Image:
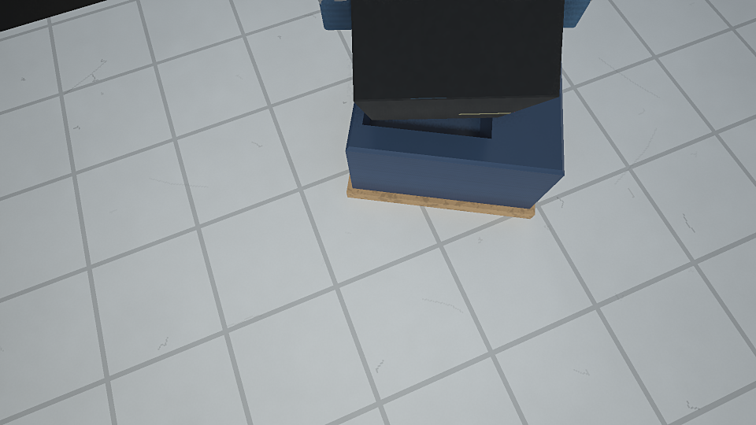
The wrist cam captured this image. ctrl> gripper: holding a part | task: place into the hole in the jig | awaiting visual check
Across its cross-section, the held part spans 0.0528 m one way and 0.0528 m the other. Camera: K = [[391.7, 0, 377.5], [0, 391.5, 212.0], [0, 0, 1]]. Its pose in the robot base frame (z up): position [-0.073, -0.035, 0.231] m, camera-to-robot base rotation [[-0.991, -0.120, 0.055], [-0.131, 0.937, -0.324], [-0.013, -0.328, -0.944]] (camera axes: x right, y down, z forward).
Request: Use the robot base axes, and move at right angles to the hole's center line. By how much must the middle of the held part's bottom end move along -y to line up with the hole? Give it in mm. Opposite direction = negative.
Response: 0.5

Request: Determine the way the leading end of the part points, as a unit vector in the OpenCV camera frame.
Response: [0.06, -0.16, 0.99]

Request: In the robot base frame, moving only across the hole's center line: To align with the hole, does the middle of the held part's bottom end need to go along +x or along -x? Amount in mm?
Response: -x, 0.8 mm

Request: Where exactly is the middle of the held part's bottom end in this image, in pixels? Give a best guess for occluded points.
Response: (434, 53)

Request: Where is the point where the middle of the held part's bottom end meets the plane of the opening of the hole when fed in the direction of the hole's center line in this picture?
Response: (430, 79)

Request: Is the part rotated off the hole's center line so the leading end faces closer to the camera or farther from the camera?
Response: farther

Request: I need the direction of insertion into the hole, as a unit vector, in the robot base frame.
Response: [0.00, 0.00, -1.00]

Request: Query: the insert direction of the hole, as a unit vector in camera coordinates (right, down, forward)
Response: [0.01, 0.33, 0.94]

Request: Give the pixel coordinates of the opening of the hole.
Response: (431, 78)

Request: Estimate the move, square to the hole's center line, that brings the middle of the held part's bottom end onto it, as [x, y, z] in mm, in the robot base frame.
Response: [-0.8, -0.5, 0.0]

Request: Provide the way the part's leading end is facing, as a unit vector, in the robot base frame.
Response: [0.01, -0.48, -0.88]

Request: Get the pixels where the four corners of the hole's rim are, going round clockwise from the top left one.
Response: (378, 24), (496, 35), (491, 138), (362, 124)

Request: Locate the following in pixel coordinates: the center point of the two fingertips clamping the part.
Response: (448, 13)

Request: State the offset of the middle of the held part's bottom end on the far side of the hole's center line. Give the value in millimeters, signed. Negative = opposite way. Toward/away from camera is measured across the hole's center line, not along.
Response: -0.6

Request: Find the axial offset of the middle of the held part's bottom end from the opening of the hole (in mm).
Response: 16.2 mm

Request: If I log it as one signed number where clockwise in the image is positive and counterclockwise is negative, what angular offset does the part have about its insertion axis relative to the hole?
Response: -7°

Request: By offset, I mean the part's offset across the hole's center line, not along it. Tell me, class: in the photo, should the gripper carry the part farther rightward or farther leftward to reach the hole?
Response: It should carry it farther rightward.

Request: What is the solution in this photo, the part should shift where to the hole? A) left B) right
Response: B
